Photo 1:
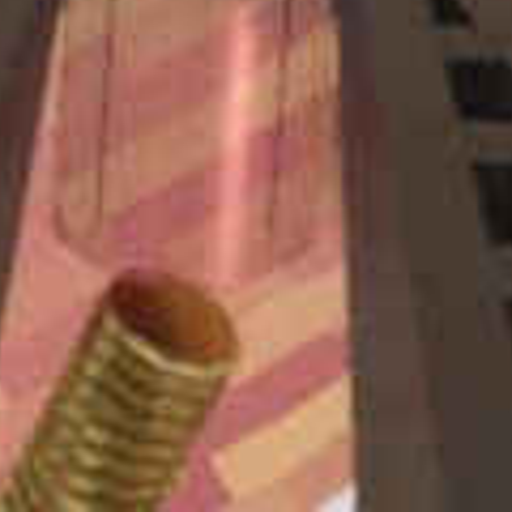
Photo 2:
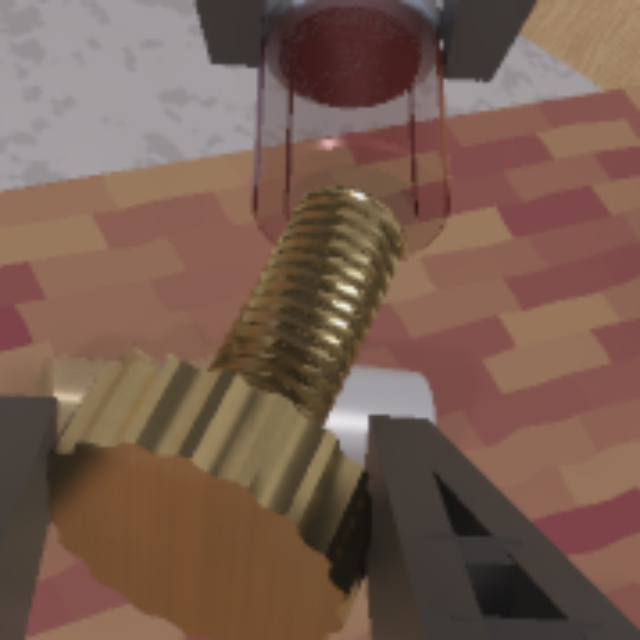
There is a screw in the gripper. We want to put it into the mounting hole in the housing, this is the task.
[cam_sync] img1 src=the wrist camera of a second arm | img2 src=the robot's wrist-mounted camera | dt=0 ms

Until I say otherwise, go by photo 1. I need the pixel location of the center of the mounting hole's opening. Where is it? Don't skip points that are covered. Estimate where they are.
(184, 222)

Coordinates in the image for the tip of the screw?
(175, 316)

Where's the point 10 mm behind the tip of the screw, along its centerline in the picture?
(93, 476)

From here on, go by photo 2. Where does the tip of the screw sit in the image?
(353, 226)

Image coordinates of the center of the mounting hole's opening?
(351, 210)

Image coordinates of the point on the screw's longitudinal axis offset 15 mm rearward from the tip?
(264, 401)

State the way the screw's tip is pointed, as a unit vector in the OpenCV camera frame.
[0.37, -0.63, 0.68]

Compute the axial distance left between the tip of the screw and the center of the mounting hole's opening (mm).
3.7

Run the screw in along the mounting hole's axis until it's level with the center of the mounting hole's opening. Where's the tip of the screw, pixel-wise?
(353, 184)

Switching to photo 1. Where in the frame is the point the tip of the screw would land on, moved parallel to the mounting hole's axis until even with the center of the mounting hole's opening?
(180, 248)

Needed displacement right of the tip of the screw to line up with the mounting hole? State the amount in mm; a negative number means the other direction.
0.1

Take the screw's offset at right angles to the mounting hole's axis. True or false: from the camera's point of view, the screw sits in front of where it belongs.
True

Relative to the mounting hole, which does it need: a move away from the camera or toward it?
away

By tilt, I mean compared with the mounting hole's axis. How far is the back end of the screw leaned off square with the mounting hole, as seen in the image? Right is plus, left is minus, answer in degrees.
-21°

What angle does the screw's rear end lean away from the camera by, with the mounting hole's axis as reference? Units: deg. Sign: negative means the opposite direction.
2

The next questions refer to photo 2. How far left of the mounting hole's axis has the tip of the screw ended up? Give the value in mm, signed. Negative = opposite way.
-0.2
